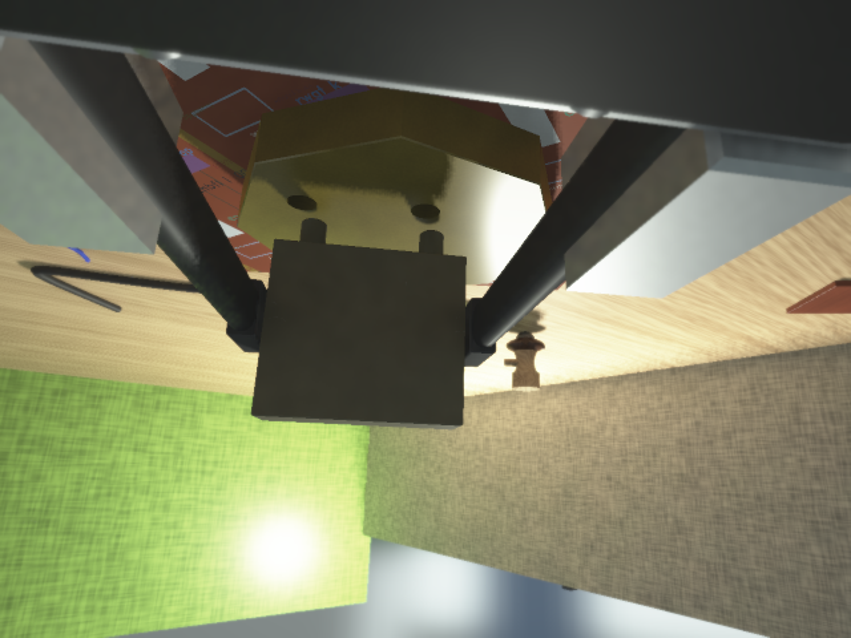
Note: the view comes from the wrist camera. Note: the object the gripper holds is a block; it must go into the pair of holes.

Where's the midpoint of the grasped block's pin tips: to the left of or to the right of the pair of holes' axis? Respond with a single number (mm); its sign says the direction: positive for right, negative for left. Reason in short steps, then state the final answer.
Leading end at [374, 229], pair of holes at [364, 207]
Gap along the axis ≈ 2.8 mm
Pushed straight in, it lands at [374, 221]
Its miss has a component of 11.5 px right
Scale that way ≈ 3.09 px/mm
Offset = 11.5 / 3.09 = 3.7 mm
Final answer: 3.7
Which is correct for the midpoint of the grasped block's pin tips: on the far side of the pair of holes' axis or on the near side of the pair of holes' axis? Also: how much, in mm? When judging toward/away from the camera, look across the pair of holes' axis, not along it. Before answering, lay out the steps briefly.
Leading end at [374, 229], pair of holes at [364, 207]
Gap along the axis ≈ 2.8 mm
Pushed straight in, it lands at [374, 221]
Its miss has a component of 13.1 px to the far side
Scale that way ≈ 1.46 px/mm
Offset = 13.1 / 1.46 = 9.0 mm
Final answer: far side, 9.0 mm
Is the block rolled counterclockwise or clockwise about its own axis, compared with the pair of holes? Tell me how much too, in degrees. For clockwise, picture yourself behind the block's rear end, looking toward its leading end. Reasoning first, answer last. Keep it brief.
Across its leading end, its midline runs from [302, 222] to [443, 235]
Matched to the pair of holes, that would run from [302, 224] to [444, 233]
So it's rolled about 4° clockwise
Final answer: clockwise, 4°
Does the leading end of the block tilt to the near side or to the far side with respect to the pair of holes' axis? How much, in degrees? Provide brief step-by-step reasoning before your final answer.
If it were straight, the block would be seen about 64° from end-on
It's seen about 64° from end-on
Its rear end leans 64 - 64 = 0°
Final answer: 0°
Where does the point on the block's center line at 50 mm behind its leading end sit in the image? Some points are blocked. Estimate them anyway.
[363, 376]
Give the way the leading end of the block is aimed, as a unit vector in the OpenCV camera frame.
[0.04, -0.96, 0.28]
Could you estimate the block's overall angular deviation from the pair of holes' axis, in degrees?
0°
